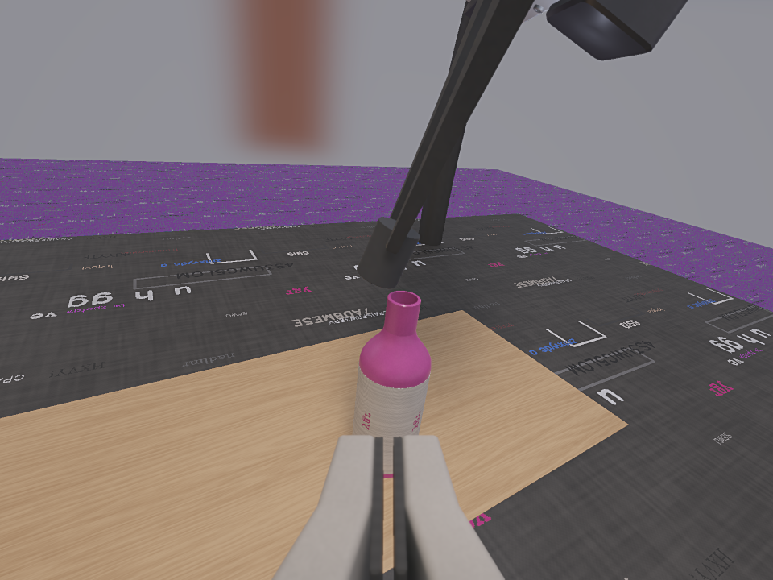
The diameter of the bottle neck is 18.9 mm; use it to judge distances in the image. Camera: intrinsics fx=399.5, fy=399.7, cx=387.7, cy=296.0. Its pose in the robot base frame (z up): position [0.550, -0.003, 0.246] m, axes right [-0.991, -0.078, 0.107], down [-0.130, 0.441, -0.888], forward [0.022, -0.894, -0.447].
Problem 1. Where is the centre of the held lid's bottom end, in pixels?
(376, 277)
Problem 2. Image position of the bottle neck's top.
(404, 297)
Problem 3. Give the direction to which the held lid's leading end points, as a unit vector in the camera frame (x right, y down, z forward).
[-0.41, 0.82, 0.39]
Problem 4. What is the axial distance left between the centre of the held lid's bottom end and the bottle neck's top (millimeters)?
8
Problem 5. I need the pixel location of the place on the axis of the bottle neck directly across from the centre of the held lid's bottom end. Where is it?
(406, 284)
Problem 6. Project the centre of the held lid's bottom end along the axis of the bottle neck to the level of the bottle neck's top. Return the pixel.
(375, 289)
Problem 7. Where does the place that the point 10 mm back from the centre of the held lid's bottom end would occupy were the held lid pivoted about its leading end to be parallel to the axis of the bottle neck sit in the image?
(378, 260)
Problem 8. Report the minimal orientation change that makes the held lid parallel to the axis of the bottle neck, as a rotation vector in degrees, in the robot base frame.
[-2, 18, 0]
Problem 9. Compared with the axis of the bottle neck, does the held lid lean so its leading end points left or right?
Left
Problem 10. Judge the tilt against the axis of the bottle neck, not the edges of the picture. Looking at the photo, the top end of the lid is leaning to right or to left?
right
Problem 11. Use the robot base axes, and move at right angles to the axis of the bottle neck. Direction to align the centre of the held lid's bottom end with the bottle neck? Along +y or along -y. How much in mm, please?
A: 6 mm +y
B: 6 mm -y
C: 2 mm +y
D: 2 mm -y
A
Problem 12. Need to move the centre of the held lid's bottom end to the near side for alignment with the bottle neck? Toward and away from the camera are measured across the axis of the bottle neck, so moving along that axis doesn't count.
Yes
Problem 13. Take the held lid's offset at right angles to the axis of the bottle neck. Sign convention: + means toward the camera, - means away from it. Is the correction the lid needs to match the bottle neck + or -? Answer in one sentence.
The correction is +.
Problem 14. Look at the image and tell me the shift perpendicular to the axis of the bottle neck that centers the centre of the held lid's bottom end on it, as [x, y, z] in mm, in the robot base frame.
[-17.0, 5.5, 0.0]
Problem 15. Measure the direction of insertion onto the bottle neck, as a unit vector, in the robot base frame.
[0.00, 0.00, -1.00]
